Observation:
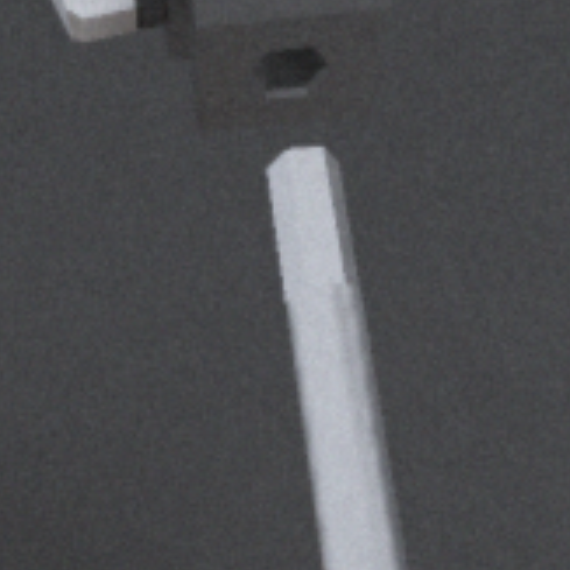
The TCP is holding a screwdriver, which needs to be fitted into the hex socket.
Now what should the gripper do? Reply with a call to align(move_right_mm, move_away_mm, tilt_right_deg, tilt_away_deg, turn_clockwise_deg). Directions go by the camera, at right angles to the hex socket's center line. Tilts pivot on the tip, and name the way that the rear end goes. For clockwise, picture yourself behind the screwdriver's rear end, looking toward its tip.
align(0.0, 0.0, 0, 0, 0)
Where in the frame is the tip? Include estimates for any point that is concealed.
(302, 161)
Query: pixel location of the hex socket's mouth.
(288, 73)
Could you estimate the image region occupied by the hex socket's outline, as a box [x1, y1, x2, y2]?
[252, 51, 324, 95]
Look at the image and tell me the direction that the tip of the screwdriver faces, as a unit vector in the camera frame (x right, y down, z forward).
[-0.05, -0.90, 0.44]
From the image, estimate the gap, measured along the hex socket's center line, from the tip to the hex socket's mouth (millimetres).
7
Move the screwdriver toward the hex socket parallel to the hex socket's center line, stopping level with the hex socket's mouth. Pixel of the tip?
(288, 73)
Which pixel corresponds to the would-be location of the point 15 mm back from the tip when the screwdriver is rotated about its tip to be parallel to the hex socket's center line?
(335, 377)
